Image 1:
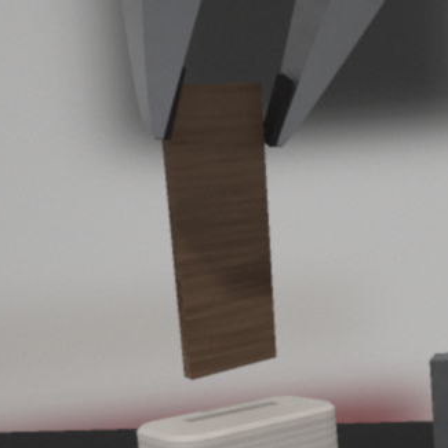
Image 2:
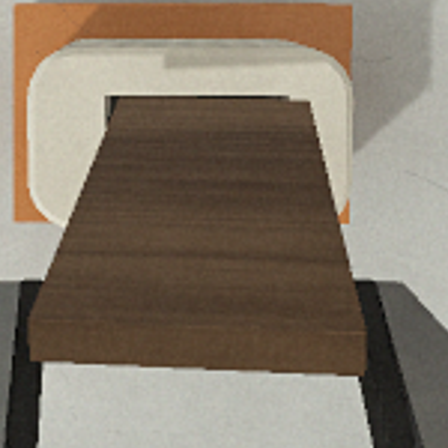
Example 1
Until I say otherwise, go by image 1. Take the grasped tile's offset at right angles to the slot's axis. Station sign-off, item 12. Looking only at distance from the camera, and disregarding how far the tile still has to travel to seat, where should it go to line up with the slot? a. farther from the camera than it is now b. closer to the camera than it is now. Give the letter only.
b
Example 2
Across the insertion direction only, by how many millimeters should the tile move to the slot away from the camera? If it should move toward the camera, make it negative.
-2.3 mm
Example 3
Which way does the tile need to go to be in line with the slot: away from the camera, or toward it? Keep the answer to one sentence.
It needs to go toward the camera.
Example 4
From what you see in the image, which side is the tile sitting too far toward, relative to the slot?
The right
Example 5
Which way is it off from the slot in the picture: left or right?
Right
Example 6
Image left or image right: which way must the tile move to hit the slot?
Image left
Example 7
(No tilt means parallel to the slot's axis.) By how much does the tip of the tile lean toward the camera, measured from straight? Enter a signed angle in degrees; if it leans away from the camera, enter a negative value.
-11°
